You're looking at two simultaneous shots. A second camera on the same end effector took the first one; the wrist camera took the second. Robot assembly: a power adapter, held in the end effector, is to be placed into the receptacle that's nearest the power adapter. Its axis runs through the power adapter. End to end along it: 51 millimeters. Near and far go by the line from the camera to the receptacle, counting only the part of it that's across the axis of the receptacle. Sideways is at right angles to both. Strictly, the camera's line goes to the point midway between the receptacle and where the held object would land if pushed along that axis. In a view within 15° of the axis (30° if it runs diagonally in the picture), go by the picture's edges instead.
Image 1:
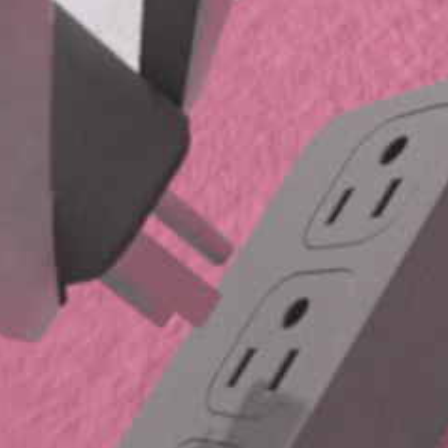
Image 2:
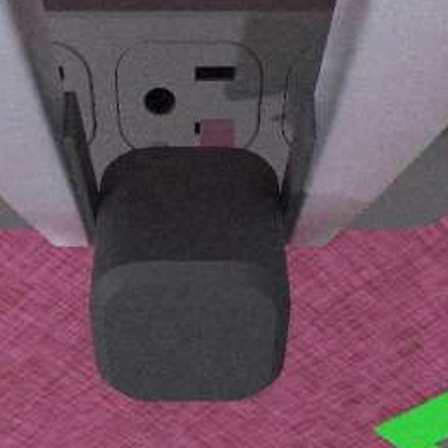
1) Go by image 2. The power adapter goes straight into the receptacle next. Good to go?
Yes. It's lined up and straight, so push it straight in.
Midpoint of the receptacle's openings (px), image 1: [276, 342]
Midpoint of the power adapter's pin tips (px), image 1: [207, 286]
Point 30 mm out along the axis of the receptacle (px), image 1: [139, 230]
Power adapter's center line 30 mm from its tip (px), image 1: [61, 168]
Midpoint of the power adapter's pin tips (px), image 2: [189, 149]
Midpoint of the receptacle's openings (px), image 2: [189, 101]
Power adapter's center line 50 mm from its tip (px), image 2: [190, 344]
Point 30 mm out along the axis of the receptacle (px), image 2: [189, 197]
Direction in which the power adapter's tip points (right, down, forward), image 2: [0.00, -0.77, 0.64]
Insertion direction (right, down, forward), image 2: [0.00, -0.77, 0.64]
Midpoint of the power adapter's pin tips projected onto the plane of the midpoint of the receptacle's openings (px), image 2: [189, 103]
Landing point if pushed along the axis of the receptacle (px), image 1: [275, 342]
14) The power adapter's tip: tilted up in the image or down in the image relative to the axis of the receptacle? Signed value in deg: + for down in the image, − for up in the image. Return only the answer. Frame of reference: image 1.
0
